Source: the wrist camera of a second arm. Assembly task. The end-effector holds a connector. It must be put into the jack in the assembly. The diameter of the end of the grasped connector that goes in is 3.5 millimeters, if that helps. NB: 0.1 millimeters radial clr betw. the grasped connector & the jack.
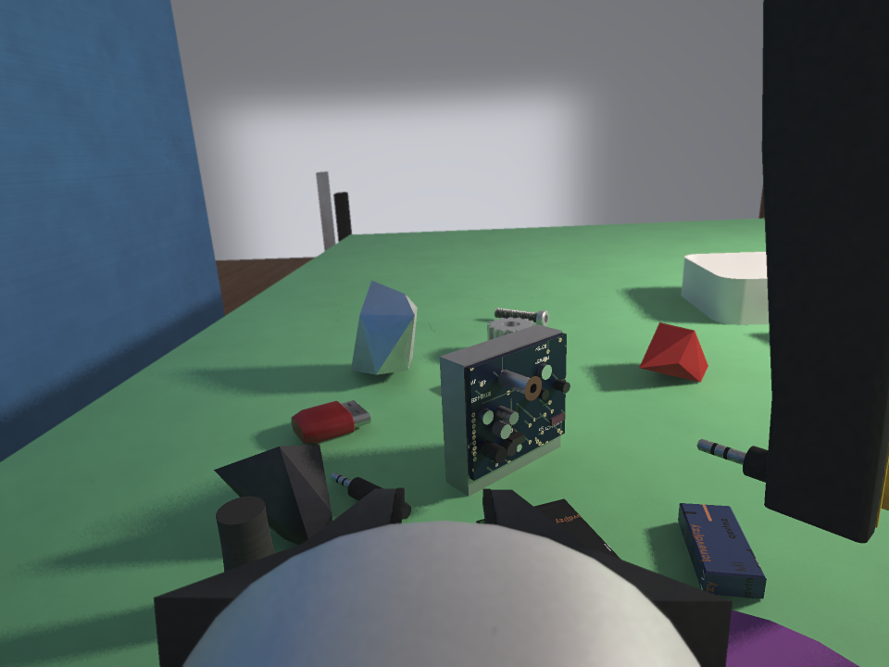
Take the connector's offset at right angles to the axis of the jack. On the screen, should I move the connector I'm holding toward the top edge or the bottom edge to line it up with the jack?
bottom
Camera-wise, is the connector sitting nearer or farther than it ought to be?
farther
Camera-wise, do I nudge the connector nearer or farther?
nearer
